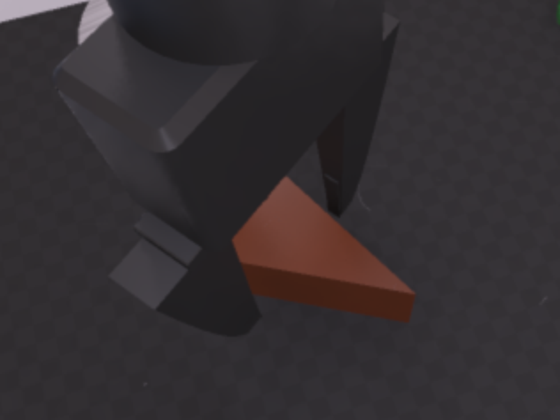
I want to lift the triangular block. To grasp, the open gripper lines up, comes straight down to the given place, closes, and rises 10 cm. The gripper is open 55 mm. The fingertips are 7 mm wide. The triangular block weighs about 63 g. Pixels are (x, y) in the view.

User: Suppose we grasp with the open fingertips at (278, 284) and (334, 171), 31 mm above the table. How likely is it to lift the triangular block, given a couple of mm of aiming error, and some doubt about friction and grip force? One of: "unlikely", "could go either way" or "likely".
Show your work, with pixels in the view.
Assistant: Way in: clear.
The fingers overlap it by 9 mm from their tips.
Width at the pads: 33 mm
Once gripped, the pads press on it about 15° from head-on.
Weight: about 63 g
Center of mass: (303, 255), 2 mm horizontally from the middle of where it's gripped
The pads can hold that.
Answer: likely
